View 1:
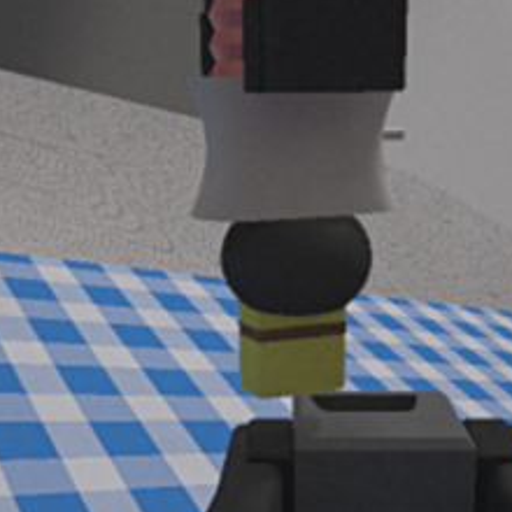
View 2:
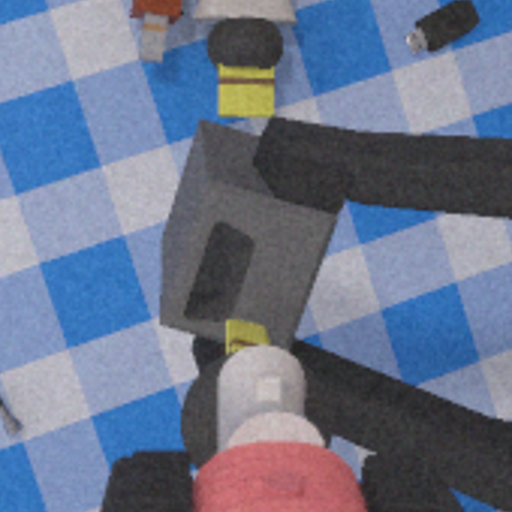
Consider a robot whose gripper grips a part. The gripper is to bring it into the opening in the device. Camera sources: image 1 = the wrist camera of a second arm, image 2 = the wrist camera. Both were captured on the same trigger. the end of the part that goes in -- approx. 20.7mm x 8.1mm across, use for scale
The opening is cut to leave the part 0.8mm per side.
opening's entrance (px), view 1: (365, 402)
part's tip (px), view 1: (296, 387)
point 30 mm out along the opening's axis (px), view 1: (368, 257)
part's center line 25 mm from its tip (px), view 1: (296, 259)
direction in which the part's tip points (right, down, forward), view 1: [0.01, 0.97, 0.23]
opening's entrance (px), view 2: (220, 275)
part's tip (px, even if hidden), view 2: (246, 363)
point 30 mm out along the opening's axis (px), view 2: (228, 334)
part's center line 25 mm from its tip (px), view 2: (256, 422)
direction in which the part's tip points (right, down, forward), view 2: [0.01, -0.35, 0.94]
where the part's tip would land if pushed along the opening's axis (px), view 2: (243, 349)
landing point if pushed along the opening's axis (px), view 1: (296, 420)

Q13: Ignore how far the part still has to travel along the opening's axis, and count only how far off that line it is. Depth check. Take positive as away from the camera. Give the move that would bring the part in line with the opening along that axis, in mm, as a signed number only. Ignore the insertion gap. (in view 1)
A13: +11

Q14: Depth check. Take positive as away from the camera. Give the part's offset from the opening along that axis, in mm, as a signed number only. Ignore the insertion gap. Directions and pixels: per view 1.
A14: -11

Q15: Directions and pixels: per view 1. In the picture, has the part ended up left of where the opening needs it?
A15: Yes

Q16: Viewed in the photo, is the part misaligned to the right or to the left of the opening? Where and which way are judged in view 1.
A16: Left

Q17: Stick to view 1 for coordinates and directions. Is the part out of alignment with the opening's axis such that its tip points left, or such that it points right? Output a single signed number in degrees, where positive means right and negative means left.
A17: 0

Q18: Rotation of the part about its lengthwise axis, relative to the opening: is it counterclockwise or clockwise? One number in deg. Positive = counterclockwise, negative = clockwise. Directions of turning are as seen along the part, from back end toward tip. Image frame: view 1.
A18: 18

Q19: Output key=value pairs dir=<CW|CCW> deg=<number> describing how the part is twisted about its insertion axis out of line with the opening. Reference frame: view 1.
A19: dir=CCW deg=18

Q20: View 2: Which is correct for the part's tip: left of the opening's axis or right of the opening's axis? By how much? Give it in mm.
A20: 2 mm right

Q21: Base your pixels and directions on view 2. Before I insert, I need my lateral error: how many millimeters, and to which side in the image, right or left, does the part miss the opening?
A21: 2 mm, right
